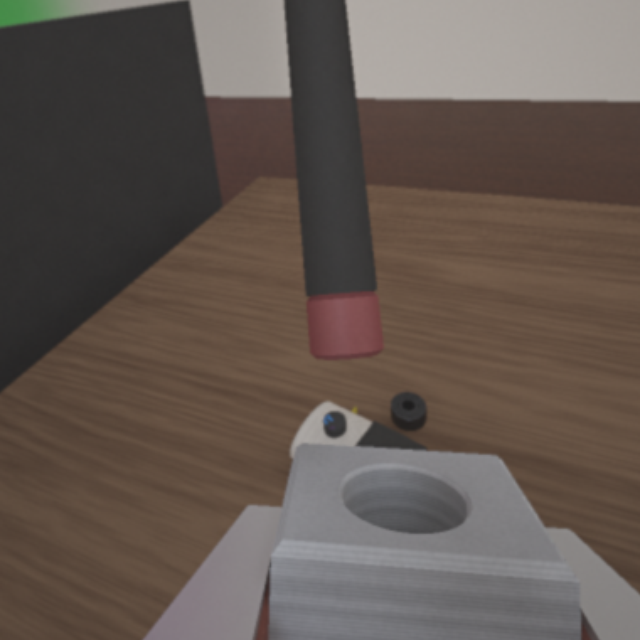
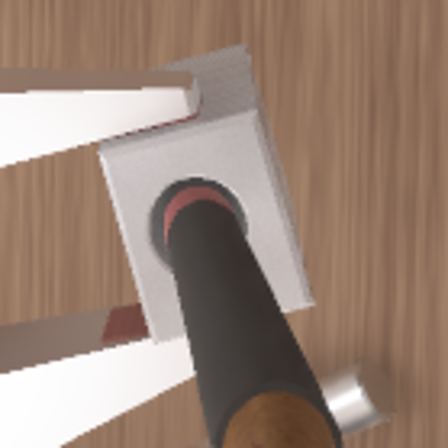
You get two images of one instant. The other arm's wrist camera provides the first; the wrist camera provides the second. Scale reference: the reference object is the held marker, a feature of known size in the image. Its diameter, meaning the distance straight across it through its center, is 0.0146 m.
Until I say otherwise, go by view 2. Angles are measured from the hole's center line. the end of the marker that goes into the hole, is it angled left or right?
left
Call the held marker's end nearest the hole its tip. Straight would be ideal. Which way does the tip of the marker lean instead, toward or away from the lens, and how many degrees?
Away from the lens, 9°
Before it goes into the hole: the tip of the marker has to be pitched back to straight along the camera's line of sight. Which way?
Toward the lens
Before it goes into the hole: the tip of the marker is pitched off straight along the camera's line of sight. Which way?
Away from the lens
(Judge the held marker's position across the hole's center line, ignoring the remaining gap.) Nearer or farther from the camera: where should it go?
farther
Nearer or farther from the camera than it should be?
nearer
